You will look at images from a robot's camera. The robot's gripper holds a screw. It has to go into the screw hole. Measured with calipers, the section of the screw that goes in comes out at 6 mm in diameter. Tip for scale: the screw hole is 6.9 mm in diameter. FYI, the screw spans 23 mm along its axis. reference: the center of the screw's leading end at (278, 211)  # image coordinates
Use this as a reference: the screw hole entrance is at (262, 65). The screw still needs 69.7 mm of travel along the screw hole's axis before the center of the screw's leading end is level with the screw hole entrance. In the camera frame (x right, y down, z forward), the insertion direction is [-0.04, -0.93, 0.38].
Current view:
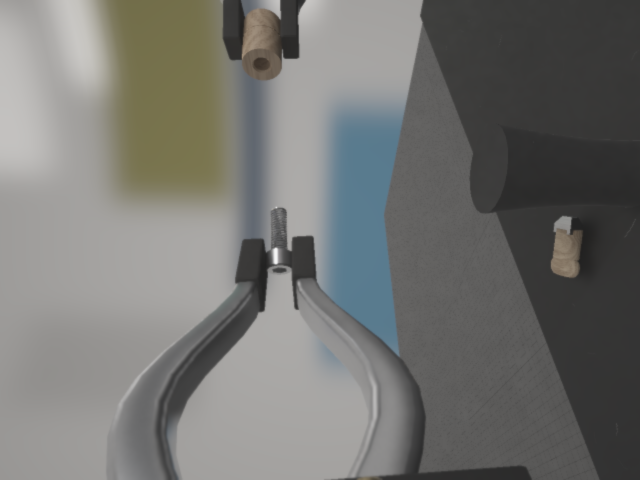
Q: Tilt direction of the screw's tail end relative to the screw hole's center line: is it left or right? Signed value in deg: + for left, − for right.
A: -1
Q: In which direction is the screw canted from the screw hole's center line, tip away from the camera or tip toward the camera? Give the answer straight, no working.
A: Away
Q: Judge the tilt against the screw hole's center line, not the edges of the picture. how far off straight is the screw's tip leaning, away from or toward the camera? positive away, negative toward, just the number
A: +5°
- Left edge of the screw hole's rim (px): (253, 64)
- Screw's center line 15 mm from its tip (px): (279, 248)
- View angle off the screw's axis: 59°
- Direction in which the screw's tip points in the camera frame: [-0.06, -0.89, 0.45]
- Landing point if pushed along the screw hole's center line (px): (279, 66)
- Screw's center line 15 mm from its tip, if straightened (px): (278, 249)
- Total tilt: 5°
